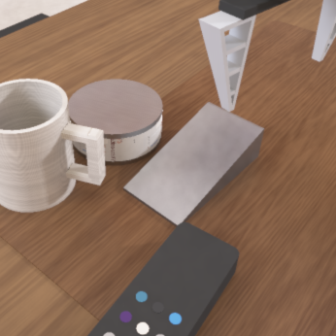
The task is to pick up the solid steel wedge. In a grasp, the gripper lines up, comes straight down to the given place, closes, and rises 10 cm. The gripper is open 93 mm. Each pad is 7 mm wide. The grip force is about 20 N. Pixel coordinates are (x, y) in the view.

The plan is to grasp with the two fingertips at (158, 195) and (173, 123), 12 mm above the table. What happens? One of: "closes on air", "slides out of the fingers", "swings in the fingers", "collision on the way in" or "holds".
slides out of the fingers
